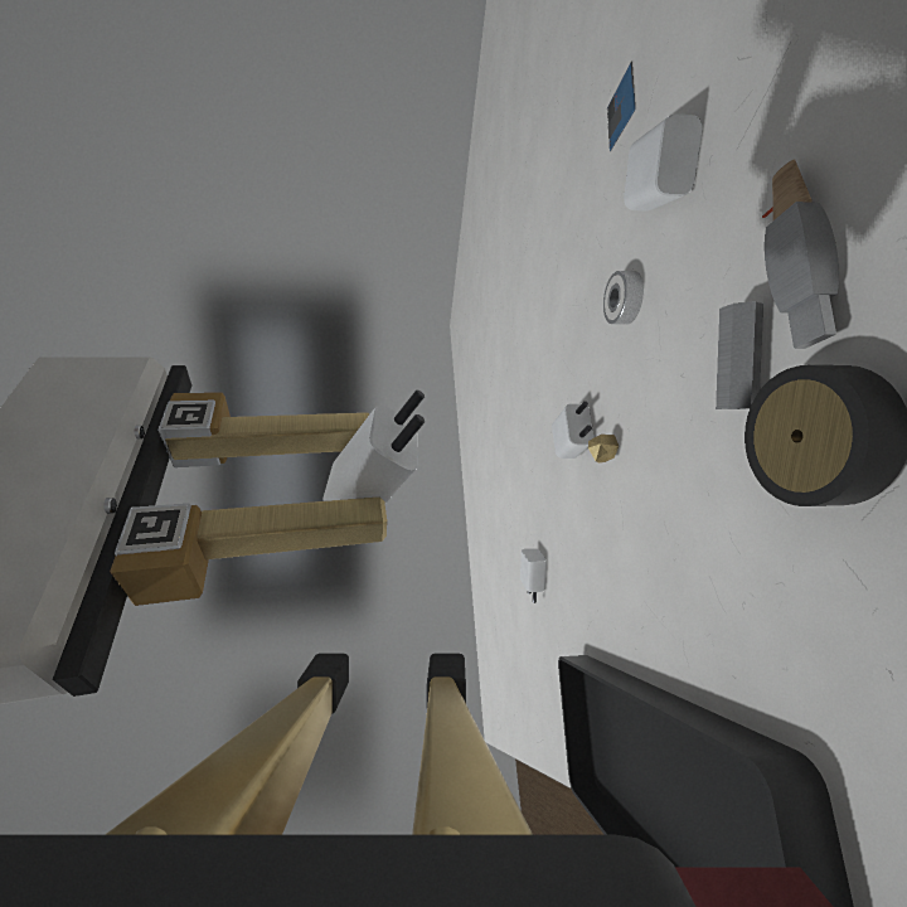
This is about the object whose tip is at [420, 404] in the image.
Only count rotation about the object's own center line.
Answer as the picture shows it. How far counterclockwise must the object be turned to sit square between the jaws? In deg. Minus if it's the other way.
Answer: 14
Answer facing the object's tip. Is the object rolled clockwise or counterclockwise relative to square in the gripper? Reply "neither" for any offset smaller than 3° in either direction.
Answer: clockwise
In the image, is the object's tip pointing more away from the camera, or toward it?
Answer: toward
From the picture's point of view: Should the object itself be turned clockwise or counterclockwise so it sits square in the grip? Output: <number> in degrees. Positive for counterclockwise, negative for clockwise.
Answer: 14
